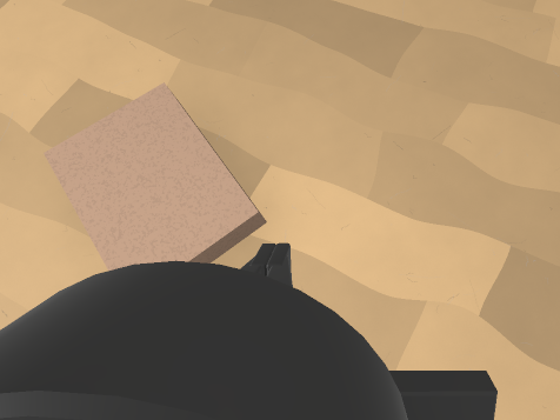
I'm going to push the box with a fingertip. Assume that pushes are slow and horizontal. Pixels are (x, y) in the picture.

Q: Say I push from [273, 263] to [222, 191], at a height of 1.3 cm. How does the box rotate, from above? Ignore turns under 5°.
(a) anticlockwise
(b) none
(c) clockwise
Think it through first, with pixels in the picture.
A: In the picture, it goes mostly up.
The center of mass is at [158, 188].
The push's line passes right of the center of mass.
Pushing up, right of the center of mass, turns it counterclockwise.
Answer: a
